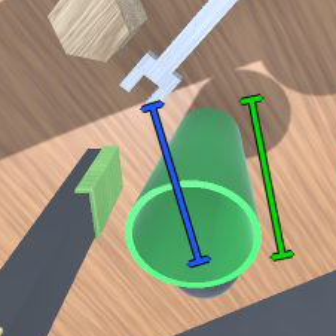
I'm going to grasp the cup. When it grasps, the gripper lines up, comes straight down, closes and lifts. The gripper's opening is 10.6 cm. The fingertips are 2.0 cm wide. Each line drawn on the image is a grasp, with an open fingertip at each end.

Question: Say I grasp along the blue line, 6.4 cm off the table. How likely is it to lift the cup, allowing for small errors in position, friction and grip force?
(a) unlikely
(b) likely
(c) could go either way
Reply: b
